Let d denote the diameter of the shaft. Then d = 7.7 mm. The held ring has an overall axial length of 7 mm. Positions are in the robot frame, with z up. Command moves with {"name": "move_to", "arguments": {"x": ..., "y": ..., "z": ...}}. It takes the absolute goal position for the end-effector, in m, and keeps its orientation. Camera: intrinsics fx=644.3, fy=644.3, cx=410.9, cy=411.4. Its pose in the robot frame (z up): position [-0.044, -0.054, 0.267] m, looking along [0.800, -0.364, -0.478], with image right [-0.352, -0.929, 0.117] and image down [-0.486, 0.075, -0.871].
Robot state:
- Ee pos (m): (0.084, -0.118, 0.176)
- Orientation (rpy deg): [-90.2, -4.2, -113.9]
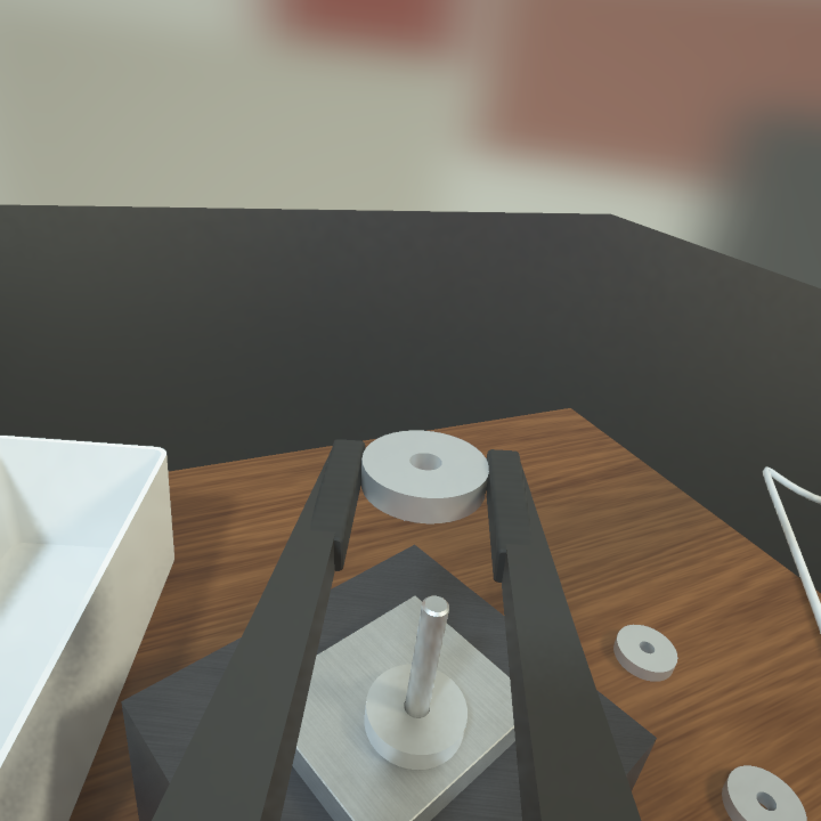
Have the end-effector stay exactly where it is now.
{"name": "move_to", "arguments": {"x": 0.084, "y": -0.118, "z": 0.176}}
